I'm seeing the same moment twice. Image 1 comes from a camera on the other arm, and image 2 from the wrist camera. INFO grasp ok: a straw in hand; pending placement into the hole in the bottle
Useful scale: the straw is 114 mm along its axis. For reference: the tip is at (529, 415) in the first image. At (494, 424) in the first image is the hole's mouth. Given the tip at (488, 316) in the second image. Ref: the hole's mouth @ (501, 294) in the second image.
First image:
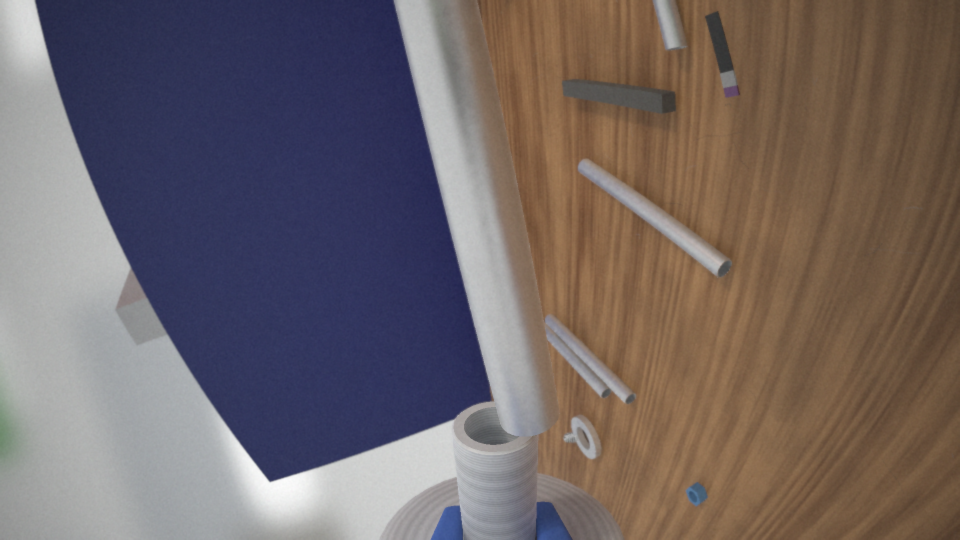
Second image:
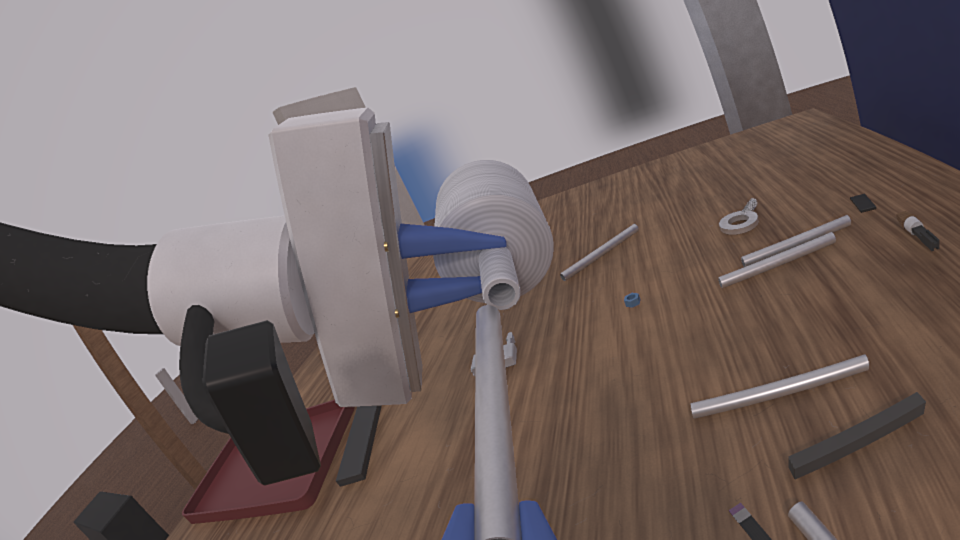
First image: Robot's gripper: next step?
Swing the straw's back end 9 degrees right and 3 degrees farther from the camera, pivoting on its tip. Move the straw 5.9 mm left and 6.1 mm farther from the camera. Then guide it straight in.
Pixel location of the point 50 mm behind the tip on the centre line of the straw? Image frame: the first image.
(457, 91)
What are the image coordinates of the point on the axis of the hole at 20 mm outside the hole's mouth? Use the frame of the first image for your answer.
(490, 325)
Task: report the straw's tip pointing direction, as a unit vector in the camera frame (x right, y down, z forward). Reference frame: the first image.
[0.22, 0.90, 0.37]
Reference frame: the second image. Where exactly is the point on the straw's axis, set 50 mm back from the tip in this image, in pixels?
(491, 384)
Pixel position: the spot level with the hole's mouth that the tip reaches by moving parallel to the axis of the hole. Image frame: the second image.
(486, 307)
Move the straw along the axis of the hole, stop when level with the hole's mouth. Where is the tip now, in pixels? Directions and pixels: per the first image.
(529, 445)
